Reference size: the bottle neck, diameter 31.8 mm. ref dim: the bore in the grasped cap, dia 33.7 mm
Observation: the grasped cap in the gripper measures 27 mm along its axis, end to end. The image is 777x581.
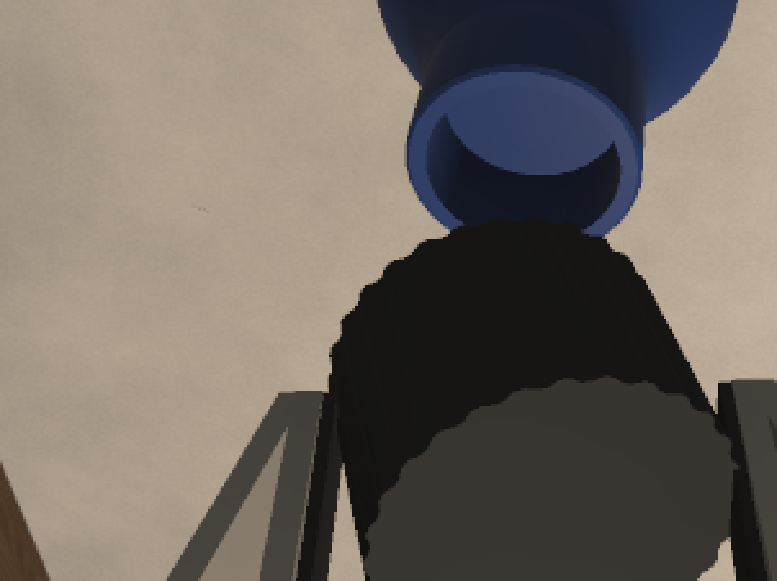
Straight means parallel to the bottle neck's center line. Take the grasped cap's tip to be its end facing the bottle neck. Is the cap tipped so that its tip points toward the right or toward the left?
Its tip points toward the left.

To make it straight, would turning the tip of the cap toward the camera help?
Yes

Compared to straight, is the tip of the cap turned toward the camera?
No

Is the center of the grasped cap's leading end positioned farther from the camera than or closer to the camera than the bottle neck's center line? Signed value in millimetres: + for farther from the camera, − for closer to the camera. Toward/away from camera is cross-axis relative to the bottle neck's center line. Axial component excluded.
-1.4

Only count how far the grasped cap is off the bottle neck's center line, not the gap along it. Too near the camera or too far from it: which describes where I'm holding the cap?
Too near the camera.

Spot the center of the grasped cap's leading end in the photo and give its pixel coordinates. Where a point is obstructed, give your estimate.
(496, 357)

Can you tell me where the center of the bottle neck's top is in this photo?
(522, 167)

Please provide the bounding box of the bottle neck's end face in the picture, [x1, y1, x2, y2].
[409, 71, 637, 255]

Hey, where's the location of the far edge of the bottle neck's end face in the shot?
(508, 254)

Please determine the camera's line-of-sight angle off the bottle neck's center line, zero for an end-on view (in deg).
37

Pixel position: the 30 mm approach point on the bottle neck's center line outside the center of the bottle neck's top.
(496, 323)

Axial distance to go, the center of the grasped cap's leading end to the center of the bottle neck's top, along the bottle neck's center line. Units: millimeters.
36.9 mm

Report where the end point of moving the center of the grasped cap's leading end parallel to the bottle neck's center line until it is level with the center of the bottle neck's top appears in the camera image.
(529, 160)

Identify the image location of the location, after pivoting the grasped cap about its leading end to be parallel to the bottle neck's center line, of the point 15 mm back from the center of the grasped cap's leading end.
(479, 461)

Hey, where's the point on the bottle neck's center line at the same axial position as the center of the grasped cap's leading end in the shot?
(489, 366)
